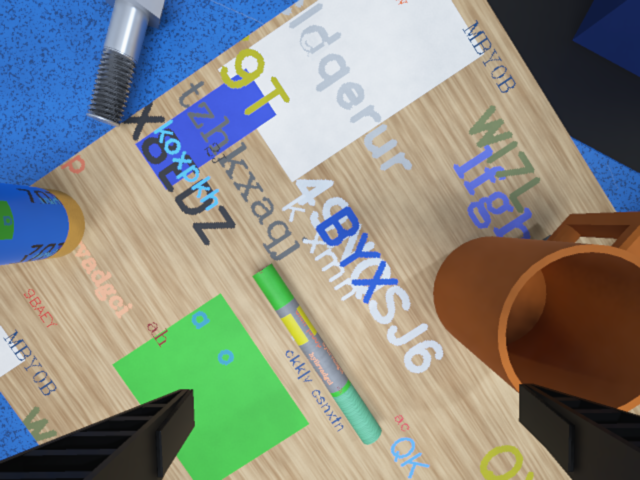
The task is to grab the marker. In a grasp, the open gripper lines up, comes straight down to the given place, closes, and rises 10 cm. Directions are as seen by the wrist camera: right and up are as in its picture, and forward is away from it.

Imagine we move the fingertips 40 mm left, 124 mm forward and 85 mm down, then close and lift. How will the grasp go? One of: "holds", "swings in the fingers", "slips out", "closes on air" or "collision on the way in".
collision on the way in

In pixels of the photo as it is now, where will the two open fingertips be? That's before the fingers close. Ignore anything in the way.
(204, 438) and (357, 436)

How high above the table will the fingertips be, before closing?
7 mm

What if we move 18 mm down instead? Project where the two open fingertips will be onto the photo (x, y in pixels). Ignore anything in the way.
(194, 459) and (518, 454)

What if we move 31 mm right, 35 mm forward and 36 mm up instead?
(293, 285) and (539, 280)
